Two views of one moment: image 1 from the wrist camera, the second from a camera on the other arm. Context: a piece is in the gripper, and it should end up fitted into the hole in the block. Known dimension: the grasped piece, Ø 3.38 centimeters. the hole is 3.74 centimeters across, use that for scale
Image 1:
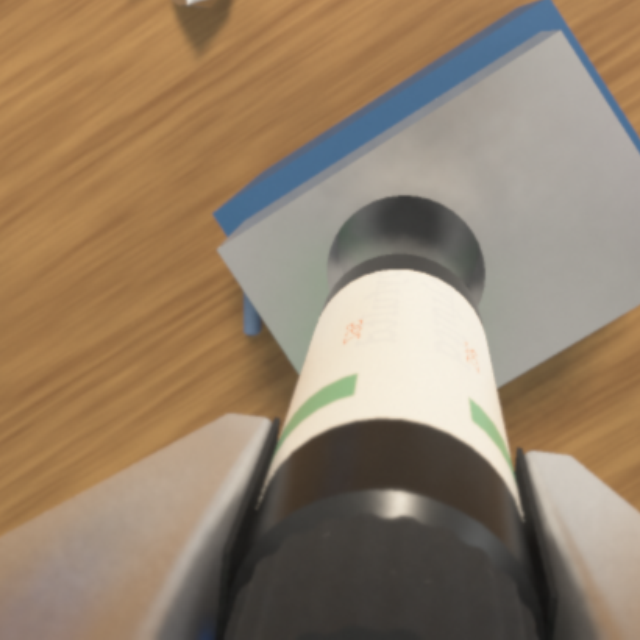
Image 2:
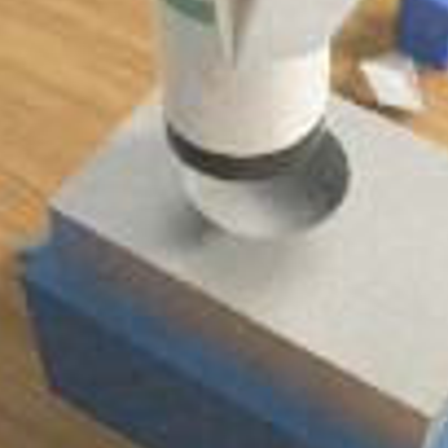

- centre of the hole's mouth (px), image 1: (405, 273)
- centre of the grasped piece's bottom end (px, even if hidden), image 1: (400, 327)
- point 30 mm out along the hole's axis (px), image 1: (401, 330)
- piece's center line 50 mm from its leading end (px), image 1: (390, 506)
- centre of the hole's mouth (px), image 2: (266, 170)
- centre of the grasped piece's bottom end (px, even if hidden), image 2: (244, 125)
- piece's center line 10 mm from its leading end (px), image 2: (243, 93)
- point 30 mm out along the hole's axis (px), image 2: (271, 76)
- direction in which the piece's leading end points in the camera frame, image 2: [0.00, 0.57, 0.82]
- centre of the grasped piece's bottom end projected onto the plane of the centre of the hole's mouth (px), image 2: (243, 176)
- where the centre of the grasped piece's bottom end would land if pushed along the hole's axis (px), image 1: (403, 296)
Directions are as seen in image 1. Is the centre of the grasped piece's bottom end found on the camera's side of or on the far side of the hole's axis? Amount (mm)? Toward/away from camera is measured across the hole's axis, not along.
far side, 6 mm
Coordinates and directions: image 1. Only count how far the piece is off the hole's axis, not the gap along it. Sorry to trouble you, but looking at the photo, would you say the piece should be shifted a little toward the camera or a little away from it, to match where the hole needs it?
toward
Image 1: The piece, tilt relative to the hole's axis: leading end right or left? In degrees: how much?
left, 0.5°
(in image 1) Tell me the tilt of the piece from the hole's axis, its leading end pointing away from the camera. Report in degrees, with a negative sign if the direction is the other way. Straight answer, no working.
-2.0
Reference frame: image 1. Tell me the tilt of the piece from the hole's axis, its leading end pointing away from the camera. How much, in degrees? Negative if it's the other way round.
-2.0
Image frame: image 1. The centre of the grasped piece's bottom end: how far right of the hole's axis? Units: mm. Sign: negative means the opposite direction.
0
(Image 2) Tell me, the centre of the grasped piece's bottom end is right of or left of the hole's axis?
left
